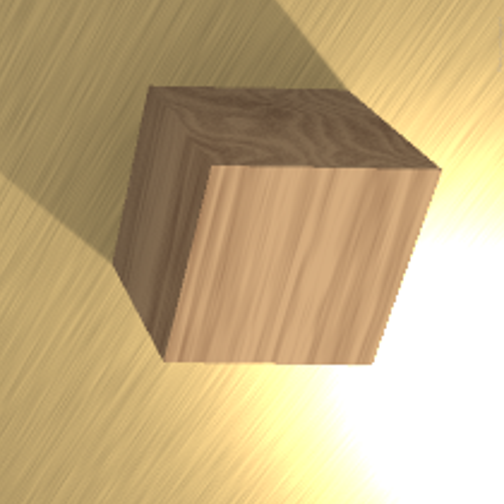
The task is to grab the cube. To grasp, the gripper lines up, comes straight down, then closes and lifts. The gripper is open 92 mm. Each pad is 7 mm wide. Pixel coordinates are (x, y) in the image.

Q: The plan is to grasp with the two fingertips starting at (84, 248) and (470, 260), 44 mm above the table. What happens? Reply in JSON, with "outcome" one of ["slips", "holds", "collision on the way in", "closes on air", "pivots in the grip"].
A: {"outcome": "holds"}
